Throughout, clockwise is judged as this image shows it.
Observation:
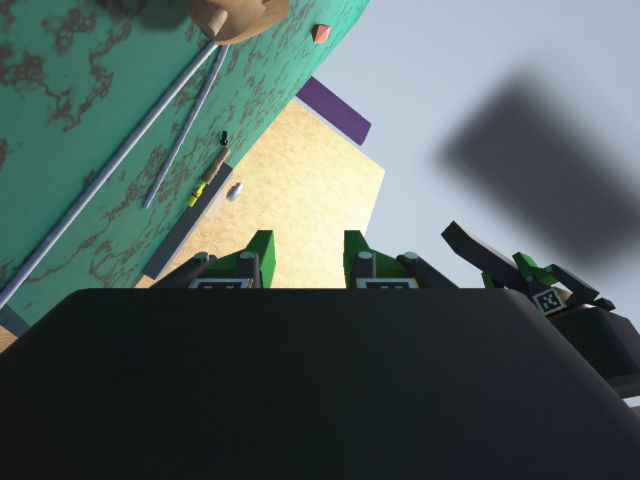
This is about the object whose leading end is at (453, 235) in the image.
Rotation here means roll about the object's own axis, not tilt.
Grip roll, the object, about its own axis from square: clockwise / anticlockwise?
Anticlockwise
